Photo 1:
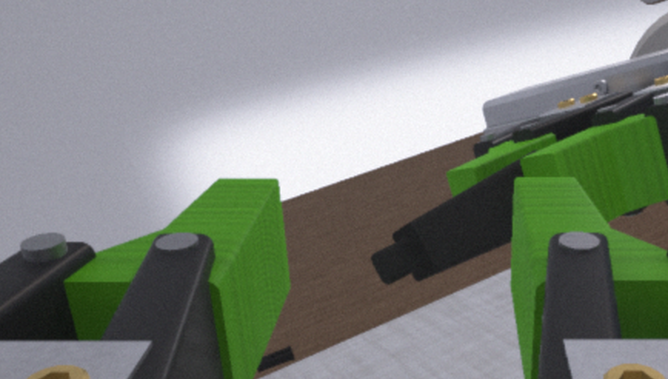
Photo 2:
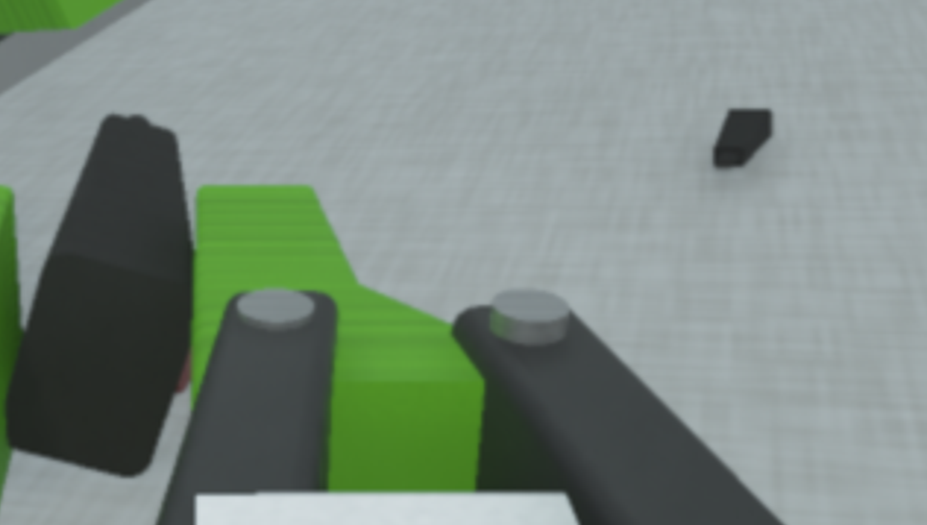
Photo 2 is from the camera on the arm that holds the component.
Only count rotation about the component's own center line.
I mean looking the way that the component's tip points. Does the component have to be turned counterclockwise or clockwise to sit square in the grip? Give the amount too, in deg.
counterclockwise, 17.1°
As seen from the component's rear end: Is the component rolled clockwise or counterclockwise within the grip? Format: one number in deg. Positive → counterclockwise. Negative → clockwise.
-17.1
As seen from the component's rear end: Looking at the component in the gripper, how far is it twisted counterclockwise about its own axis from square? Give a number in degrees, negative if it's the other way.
-17.1
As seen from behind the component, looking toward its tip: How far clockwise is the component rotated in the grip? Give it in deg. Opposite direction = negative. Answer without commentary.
17.1
